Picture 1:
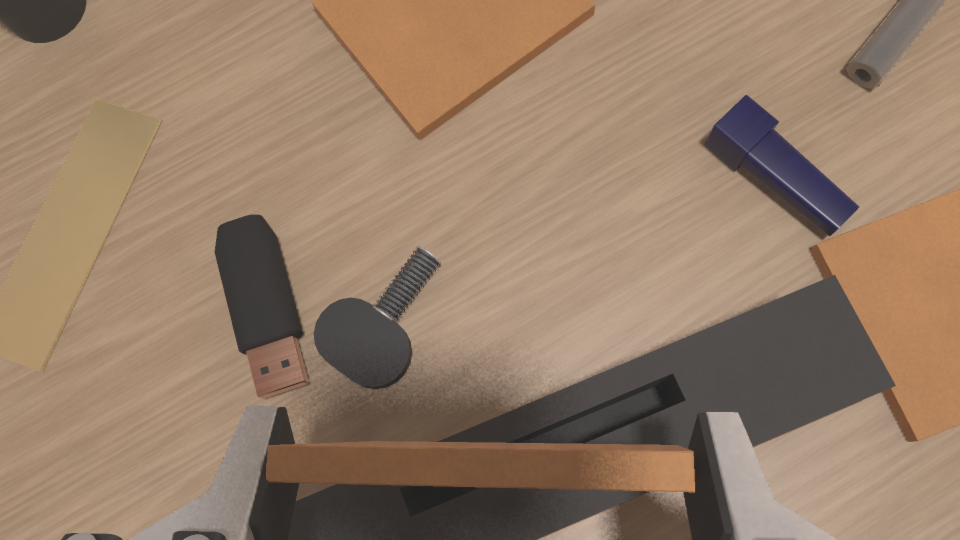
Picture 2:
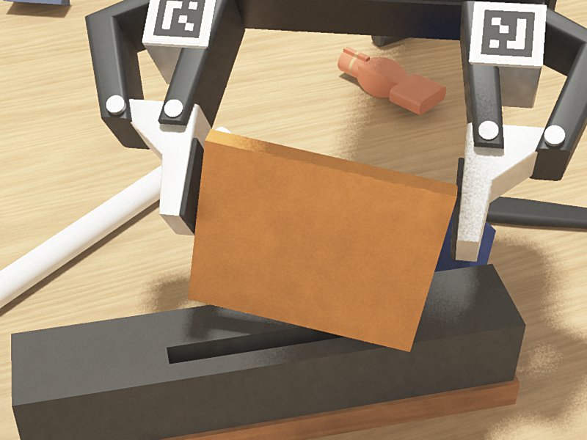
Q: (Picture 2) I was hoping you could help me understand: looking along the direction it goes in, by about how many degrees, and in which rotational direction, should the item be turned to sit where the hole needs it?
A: 23° counterclockwise
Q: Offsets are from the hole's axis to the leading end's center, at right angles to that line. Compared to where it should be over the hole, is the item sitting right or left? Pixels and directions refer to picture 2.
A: right
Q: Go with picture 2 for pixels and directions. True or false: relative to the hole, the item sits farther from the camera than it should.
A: True
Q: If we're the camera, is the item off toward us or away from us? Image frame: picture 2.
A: away from us
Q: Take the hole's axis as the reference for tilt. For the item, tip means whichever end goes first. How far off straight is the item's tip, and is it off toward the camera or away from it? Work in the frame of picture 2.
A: 2°, toward the camera
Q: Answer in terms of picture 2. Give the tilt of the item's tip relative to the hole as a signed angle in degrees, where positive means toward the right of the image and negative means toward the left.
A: -8°
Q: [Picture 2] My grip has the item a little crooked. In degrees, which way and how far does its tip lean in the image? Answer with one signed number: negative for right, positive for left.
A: 8°
